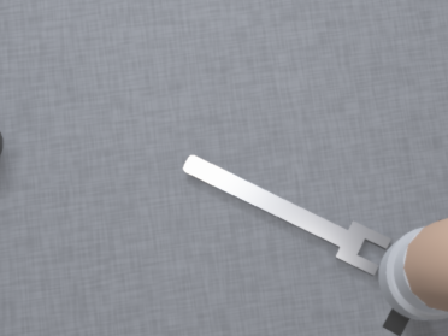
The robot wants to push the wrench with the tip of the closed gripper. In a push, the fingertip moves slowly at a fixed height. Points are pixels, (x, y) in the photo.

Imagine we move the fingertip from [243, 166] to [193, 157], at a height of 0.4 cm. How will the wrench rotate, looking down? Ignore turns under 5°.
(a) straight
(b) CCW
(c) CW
a
